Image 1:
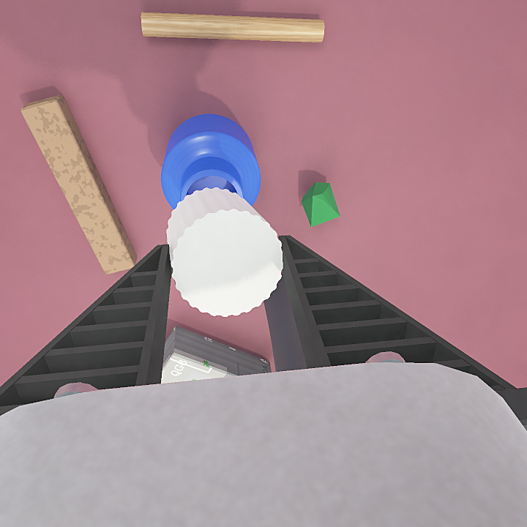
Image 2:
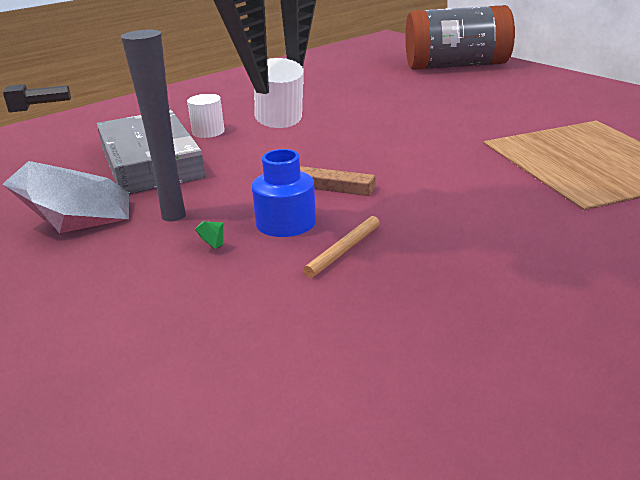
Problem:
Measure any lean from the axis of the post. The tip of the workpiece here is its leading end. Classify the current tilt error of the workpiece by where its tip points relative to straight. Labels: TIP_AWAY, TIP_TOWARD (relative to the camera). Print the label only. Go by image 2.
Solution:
TIP_AWAY
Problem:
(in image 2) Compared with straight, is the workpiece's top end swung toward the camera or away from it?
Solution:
The top end is swung toward the camera.
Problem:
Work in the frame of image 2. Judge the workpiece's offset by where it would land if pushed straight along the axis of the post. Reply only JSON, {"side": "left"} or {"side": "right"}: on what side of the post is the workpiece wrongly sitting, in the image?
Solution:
{"side": "right"}
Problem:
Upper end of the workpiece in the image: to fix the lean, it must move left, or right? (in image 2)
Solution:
left
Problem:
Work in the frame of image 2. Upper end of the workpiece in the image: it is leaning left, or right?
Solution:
right
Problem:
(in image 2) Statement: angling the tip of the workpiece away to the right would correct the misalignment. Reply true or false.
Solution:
true
